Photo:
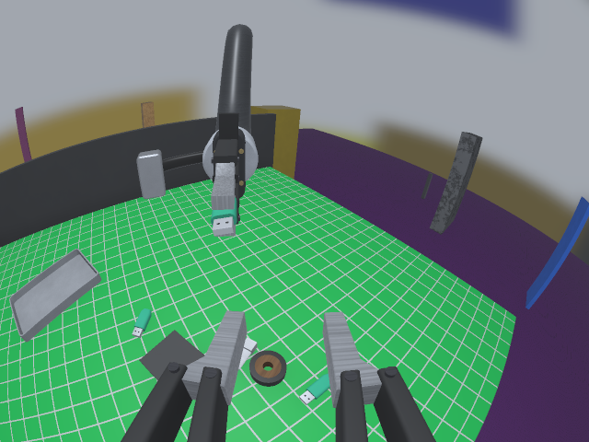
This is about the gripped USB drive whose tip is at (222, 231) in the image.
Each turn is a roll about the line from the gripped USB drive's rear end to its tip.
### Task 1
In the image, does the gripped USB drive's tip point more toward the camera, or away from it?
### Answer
toward
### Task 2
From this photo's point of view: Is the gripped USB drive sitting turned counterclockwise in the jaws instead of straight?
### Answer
yes
